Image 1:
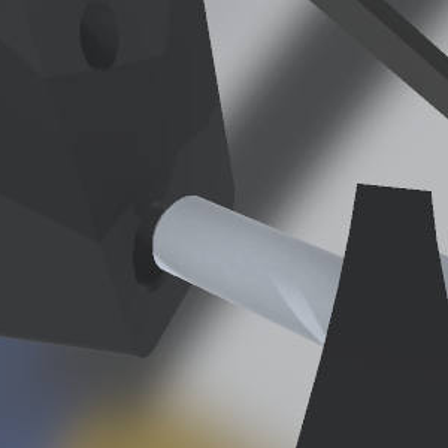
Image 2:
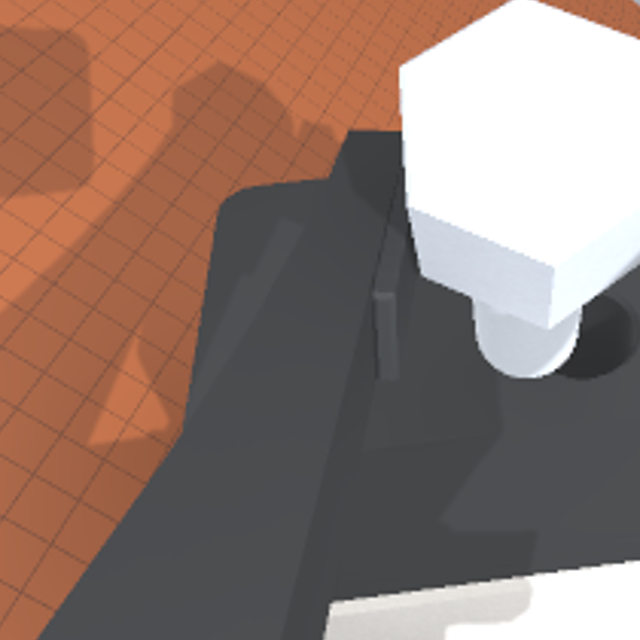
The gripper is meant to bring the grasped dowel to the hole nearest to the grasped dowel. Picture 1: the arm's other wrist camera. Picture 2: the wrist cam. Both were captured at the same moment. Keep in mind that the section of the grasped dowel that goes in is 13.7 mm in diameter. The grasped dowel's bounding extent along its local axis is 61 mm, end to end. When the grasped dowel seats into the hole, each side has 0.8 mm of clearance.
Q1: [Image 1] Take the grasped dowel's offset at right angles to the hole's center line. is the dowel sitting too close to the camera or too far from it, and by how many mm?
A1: too close to the camera, 9 mm

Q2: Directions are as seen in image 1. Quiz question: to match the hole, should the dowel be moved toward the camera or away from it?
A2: Away from it

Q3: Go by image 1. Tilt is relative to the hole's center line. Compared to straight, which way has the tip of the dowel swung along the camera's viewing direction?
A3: Away from the camera

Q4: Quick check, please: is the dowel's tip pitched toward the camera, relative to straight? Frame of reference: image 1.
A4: No

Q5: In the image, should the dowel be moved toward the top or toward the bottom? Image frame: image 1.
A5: Bottom

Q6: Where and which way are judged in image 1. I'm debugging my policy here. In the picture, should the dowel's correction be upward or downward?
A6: Downward

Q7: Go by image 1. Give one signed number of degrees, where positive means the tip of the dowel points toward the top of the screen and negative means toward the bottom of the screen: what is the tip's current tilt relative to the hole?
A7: 14
